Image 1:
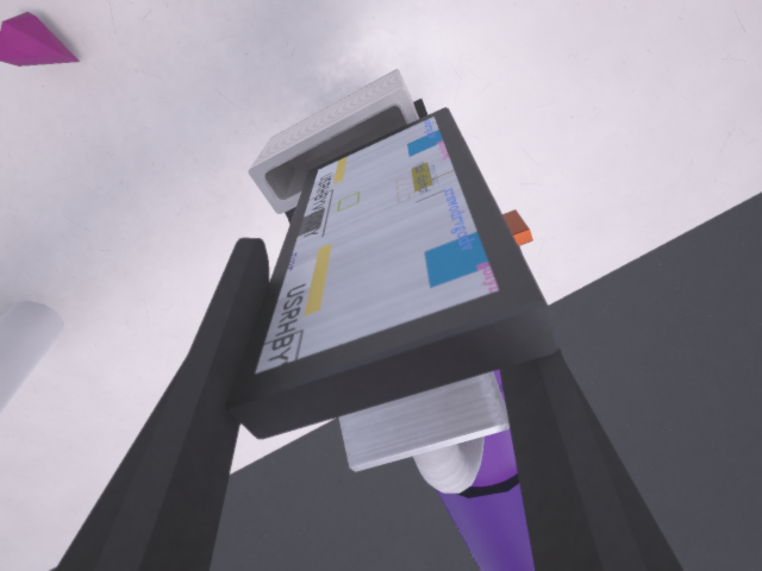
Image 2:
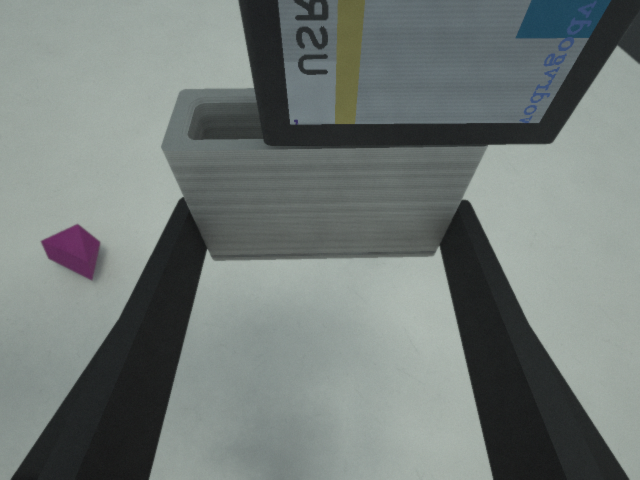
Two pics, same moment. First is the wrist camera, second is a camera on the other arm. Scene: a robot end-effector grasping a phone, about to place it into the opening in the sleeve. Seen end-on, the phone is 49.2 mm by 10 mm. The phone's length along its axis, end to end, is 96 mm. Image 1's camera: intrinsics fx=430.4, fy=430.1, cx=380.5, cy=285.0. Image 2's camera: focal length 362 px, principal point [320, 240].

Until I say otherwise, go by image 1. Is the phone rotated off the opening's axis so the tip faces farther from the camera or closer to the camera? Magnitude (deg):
1.1 degrees closer
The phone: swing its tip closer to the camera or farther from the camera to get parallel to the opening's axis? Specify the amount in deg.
1.1 degrees farther
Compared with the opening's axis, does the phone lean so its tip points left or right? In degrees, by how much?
0.4 degrees right
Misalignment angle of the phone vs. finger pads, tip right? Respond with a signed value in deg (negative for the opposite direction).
-0.3
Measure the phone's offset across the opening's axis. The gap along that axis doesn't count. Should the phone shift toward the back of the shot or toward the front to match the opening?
Toward the back
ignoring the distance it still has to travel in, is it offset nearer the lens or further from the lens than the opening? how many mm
nearer the lens, 3.3 mm
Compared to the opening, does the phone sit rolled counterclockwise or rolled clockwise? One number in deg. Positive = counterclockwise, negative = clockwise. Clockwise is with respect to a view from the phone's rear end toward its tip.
-1.8
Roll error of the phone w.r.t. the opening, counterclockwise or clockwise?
clockwise
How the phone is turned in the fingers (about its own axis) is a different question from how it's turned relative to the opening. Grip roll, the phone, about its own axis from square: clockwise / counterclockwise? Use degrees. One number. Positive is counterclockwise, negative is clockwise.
25.7
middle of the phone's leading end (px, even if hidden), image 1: [380, 153]
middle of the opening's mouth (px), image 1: [335, 156]
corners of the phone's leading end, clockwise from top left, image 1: [309, 171], [446, 107], [455, 134], [322, 193]
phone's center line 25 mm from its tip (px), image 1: [381, 184]
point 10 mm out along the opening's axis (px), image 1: [333, 167]
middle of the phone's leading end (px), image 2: [404, 128]
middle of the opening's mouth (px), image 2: [324, 115]
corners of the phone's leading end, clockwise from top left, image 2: [271, 113], [532, 112], [549, 144], [267, 146]
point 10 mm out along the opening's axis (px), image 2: [325, 63]
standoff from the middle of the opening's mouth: 1.0 mm
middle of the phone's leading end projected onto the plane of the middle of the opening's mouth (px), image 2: [403, 133]
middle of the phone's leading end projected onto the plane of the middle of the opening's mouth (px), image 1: [380, 152]
